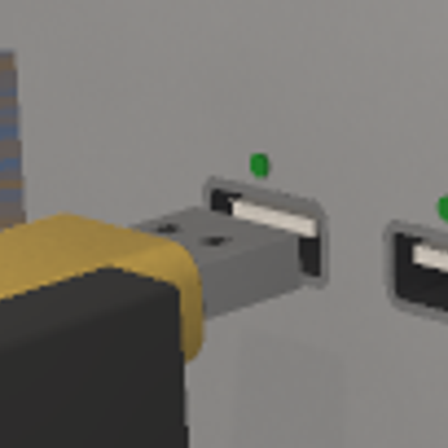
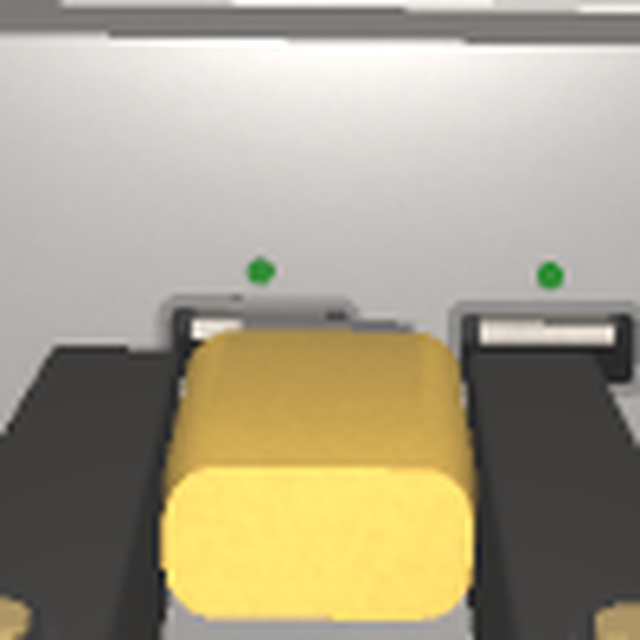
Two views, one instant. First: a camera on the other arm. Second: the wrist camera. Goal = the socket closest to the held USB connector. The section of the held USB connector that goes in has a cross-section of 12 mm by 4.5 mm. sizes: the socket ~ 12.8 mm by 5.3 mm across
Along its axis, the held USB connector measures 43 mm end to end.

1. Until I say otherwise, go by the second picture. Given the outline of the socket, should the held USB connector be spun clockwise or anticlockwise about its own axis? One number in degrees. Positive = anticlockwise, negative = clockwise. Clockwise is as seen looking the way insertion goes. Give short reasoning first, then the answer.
Across its leading end, its midline runs from (239, 349) to (411, 352)
Matched to the socket, that would run from (239, 349) to (411, 352)
So it's rolled about 0°
=> 0
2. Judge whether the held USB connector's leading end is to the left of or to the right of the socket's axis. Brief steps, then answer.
Leading end at (325, 351), socket at (259, 344)
Gap along the axis ≈ 6.0 mm
Pushed straight in, it lands at (325, 330)
Its miss has a component of 66.4 px to the right
Scale that way ≈ 13.91 px/mm
Offset = 66.4 / 13.91 = 4.8 mm
=> right
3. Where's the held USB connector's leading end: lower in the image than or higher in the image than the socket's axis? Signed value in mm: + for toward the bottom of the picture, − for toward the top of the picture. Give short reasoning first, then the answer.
Leading end at (325, 351), socket at (259, 344)
Gap along the axis ≈ 6.0 mm
Pushed straight in, it lands at (325, 330)
Its miss has a component of 13.7 px toward the top of the picture
Scale that way ≈ 13.52 px/mm
Offset = 13.7 / 13.52 = 1.0 mm
=> -1.0
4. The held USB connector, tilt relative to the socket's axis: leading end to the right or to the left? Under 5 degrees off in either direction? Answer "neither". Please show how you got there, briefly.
Leading end at (325, 351)
30 mm back along its center line: (321, 477)
If it were straight, that would be at (320, 475)
The difference has a component of 0.0 px to the right
At about 16.85 px/mm, that's 0.0 / 16.85 = 0.0 mm
Its rear end leans asin(0.0 / 30) = 0° that way
=> neither
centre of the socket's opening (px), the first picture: (265, 231)
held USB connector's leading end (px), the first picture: (248, 246)
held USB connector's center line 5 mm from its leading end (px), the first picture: (199, 262)
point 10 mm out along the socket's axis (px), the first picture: (169, 261)
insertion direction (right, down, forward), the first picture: [0.72, -0.11, 0.69]
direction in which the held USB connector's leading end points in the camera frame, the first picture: [0.72, -0.11, 0.69]
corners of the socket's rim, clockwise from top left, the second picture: (171, 307), (348, 310), (347, 381), (170, 378)
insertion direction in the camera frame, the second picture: [-0.03, -0.17, 0.98]
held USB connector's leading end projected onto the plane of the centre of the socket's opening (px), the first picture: (305, 228)
